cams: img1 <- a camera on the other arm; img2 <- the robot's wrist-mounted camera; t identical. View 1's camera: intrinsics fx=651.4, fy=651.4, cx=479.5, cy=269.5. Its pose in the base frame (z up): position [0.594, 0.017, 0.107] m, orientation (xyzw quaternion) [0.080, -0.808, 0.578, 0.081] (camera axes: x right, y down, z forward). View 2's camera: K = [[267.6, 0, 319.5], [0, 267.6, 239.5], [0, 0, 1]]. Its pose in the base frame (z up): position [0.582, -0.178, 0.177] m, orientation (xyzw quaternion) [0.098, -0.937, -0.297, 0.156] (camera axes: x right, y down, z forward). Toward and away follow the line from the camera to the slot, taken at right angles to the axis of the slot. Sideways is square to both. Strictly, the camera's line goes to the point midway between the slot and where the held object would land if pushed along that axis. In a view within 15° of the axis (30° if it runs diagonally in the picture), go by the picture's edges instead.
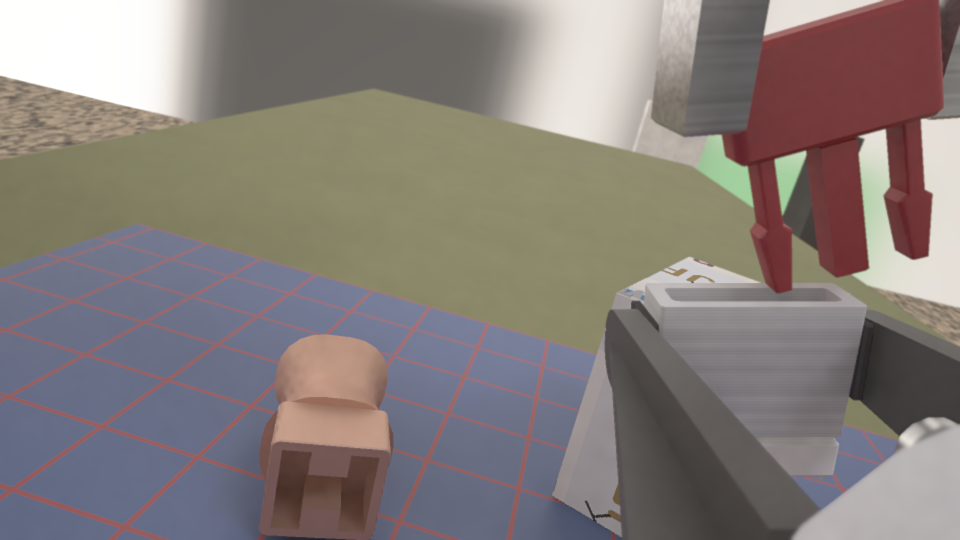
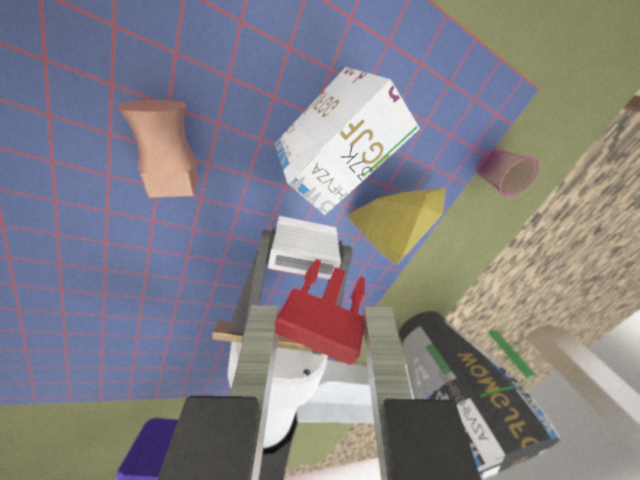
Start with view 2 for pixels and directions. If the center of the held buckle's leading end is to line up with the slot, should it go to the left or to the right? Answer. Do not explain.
Left

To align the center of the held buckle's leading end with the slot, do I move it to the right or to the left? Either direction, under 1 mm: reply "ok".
Left
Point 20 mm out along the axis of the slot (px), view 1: (766, 184)

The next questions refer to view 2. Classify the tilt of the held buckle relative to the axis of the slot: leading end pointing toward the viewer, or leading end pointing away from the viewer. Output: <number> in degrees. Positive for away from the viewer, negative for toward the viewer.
2.9

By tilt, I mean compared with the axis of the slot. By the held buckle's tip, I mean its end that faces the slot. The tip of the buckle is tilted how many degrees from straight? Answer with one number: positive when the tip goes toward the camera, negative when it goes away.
-2.9°
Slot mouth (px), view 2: (304, 265)
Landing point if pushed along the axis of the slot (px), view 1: (840, 289)
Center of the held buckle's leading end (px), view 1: (844, 269)

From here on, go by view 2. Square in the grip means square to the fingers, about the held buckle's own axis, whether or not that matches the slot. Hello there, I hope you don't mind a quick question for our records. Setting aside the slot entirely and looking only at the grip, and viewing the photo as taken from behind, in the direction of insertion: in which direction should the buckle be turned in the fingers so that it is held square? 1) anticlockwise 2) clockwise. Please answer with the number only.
1
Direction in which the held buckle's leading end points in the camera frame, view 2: [0.26, -0.50, 0.83]
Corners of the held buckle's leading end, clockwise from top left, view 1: (764, 281), (909, 245), (930, 256), (776, 294)

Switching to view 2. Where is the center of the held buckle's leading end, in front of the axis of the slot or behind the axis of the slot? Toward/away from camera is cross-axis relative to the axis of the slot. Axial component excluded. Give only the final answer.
Behind

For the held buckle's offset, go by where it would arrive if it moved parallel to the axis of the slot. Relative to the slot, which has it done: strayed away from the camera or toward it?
away

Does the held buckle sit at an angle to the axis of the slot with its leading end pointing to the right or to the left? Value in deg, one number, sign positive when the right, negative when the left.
16.2

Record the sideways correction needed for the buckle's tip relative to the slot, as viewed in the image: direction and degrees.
Left, 16.2°
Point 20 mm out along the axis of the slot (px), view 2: (303, 293)
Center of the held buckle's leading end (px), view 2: (338, 272)
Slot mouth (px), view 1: (751, 294)
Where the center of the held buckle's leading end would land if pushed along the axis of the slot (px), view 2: (338, 267)

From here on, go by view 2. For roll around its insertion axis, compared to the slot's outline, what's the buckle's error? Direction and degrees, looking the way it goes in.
Clockwise 1.7°

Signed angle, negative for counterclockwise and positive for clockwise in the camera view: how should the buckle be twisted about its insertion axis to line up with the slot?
-1.7°
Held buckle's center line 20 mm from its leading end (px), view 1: (832, 164)
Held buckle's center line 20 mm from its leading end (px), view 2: (329, 299)
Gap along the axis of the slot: 3.9 mm

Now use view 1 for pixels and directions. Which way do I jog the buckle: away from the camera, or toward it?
toward

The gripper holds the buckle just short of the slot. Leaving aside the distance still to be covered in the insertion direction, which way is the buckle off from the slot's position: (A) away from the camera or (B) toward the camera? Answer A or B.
A
